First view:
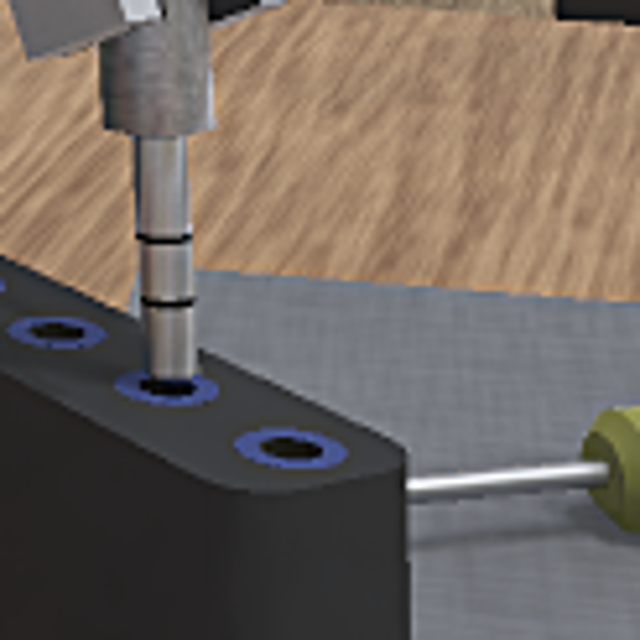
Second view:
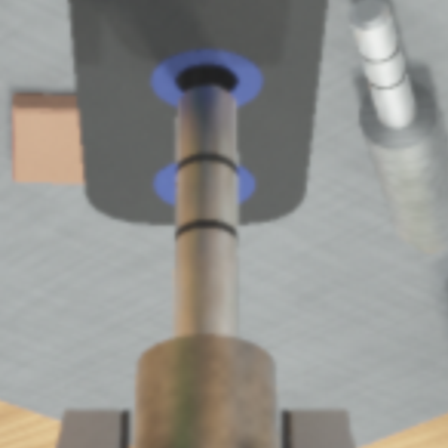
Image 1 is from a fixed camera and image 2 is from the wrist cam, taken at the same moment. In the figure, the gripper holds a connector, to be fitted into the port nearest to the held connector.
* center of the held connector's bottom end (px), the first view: [171, 378]
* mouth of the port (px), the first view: [167, 387]
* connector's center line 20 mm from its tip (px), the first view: [162, 209]
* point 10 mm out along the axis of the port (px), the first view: [165, 304]
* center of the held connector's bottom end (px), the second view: [206, 97]
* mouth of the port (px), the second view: [206, 81]
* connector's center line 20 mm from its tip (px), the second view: [206, 269]
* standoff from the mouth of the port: 1.4 mm
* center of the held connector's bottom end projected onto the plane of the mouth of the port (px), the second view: [206, 85]
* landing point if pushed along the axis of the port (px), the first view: [172, 389]
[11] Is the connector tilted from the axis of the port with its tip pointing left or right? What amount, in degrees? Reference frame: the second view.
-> 0°
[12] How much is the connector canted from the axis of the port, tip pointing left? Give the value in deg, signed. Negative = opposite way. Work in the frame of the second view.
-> 0
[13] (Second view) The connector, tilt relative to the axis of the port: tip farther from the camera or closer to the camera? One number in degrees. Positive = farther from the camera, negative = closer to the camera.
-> +3
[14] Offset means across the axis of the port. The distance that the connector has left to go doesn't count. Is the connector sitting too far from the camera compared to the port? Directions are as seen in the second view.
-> Yes
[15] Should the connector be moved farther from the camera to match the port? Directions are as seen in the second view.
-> No
